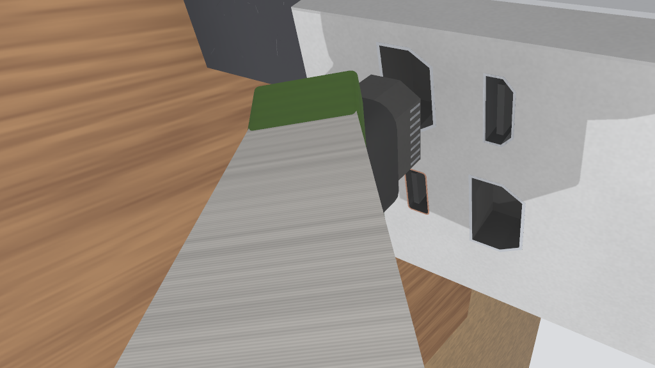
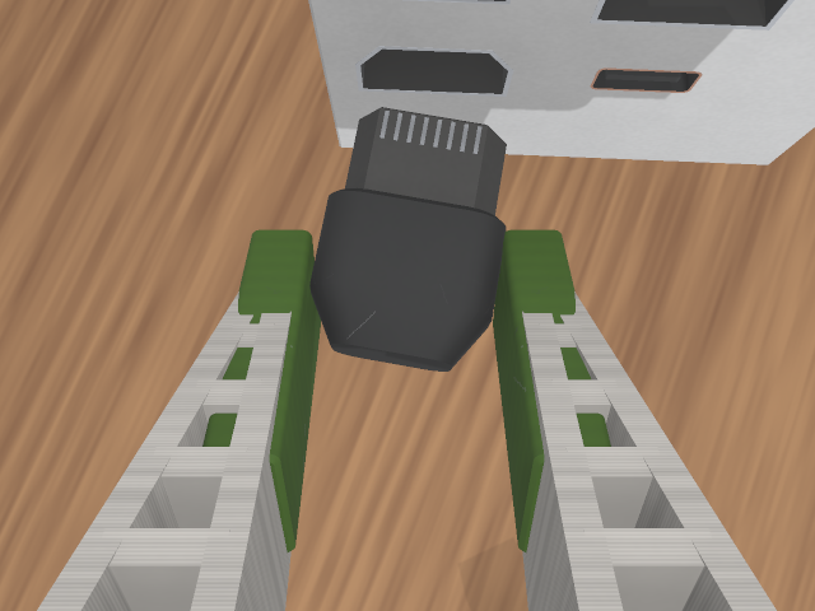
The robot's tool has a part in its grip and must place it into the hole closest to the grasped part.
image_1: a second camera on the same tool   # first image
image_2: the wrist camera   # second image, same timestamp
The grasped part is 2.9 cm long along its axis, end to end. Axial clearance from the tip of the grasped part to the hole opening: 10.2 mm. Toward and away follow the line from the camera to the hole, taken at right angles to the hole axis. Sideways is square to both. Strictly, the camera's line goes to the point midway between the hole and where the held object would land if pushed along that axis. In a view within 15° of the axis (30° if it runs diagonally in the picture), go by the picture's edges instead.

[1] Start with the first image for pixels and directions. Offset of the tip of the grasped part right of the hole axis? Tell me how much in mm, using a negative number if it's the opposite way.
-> 2.9
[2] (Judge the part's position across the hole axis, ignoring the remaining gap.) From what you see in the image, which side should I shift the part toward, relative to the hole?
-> The left
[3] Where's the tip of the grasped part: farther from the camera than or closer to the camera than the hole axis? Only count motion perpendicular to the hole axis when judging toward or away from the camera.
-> Closer
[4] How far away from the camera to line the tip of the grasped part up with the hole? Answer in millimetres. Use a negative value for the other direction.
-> 2.3
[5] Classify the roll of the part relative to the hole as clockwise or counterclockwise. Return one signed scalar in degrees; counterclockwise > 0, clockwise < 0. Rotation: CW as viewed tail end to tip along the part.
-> 0
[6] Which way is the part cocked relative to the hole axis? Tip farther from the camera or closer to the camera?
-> Farther
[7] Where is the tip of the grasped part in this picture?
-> (396, 123)
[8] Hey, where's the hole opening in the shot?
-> (407, 91)
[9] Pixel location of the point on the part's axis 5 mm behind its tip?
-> (383, 135)
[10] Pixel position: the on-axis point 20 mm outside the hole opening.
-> (351, 147)
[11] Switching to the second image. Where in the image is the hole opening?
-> (434, 72)
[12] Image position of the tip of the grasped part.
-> (432, 133)
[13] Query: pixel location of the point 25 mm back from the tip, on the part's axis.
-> (396, 327)
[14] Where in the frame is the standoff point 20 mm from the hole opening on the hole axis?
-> (428, 218)
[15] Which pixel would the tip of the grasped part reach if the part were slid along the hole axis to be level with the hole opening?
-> (435, 58)
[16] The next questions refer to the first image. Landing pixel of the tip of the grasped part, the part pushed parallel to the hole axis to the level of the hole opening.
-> (423, 95)
